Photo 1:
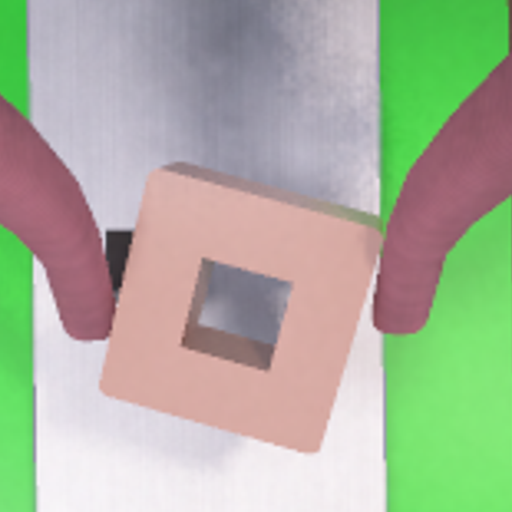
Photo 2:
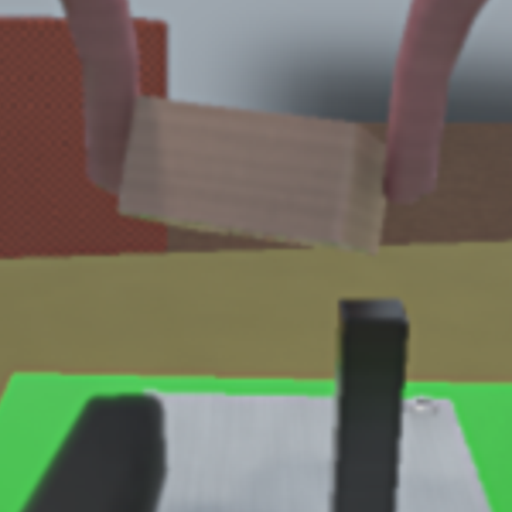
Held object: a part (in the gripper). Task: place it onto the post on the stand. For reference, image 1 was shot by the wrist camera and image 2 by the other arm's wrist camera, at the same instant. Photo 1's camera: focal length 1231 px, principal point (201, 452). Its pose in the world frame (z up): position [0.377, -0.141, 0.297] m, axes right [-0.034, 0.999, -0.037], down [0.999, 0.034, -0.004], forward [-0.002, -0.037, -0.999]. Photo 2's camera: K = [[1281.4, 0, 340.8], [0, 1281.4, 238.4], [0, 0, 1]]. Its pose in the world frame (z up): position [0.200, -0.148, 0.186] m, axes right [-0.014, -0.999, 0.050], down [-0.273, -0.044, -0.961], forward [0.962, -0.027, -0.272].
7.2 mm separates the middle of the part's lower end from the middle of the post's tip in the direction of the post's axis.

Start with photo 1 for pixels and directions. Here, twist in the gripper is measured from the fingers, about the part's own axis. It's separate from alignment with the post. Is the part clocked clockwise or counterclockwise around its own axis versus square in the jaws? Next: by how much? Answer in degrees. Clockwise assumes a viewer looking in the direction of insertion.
16 degrees clockwise
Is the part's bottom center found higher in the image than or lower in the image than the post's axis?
Lower
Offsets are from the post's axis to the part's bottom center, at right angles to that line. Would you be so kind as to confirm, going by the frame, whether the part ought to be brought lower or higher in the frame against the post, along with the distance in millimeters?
Higher, 6 mm
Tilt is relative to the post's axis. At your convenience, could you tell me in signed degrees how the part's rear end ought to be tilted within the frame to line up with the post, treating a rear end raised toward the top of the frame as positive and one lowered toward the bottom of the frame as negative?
+17°
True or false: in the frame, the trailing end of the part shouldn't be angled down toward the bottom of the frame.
True
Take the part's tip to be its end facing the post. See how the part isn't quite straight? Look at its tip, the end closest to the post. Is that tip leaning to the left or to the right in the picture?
Right
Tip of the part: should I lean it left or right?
Left.
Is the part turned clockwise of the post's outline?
Yes.
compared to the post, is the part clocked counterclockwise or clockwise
clockwise
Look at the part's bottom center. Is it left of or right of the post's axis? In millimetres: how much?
15 mm right
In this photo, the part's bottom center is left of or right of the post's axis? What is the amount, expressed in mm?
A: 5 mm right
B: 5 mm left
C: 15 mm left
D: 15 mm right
D
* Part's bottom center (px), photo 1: (250, 294)
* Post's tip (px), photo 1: (136, 259)
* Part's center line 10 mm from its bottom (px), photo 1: (240, 309)
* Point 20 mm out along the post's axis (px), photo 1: (120, 232)
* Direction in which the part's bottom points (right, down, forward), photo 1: [0.15, -0.29, 0.95]
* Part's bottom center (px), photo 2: (255, 236)
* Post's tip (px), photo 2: (373, 307)
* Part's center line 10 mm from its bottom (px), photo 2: (267, 158)
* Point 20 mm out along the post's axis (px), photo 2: (383, 150)
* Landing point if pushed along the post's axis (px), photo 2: (253, 289)
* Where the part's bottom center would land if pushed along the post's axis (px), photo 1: (249, 302)
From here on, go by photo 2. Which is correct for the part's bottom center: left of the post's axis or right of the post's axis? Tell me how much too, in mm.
15 mm left
